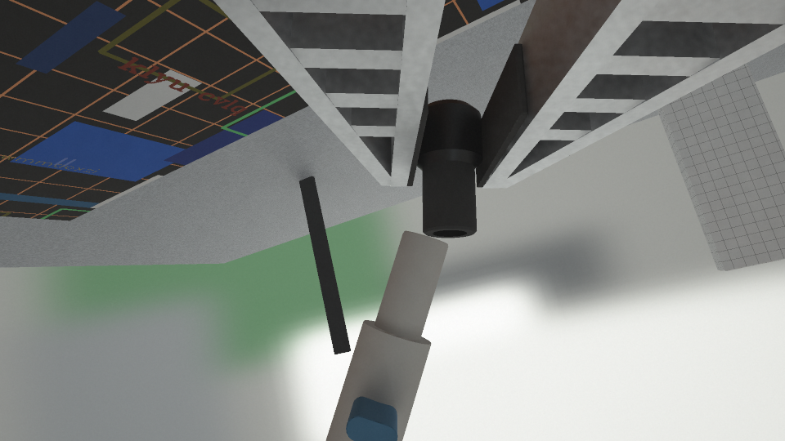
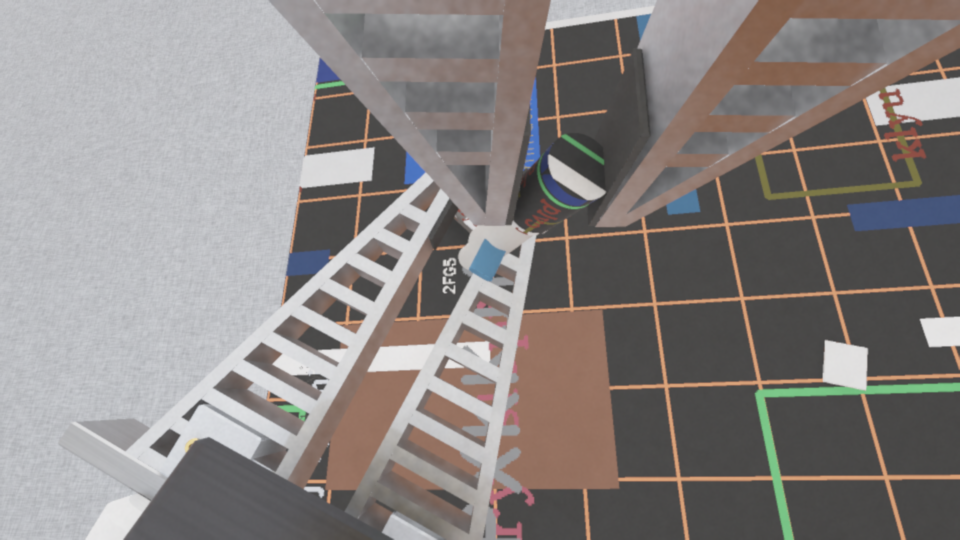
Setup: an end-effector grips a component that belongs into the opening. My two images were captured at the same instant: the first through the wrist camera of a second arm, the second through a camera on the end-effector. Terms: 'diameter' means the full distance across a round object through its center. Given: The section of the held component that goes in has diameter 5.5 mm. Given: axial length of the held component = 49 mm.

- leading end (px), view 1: (426, 237)
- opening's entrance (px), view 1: (449, 233)
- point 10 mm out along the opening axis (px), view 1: (450, 289)
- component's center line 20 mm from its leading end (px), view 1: (373, 408)
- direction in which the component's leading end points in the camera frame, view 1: [0.30, -0.95, 0.10]
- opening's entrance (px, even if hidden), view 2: (497, 153)
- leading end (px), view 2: (470, 258)
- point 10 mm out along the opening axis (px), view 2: (500, 132)
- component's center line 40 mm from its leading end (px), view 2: (551, 190)
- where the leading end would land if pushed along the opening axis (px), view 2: (469, 266)
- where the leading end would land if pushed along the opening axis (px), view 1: (425, 186)

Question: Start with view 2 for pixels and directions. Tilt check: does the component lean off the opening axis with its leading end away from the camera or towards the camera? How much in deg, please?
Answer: 0°

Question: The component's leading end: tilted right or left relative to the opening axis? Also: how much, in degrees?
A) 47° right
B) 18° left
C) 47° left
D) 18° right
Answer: B

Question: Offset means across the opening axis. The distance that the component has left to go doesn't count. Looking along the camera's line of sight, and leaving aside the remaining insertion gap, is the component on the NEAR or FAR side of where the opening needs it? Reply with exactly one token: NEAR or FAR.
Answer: NEAR

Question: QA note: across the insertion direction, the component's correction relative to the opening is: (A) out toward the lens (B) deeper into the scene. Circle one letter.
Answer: B

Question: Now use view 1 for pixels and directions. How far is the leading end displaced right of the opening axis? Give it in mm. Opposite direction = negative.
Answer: -3.3

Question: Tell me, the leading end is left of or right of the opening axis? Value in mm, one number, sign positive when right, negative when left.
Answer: -3.3
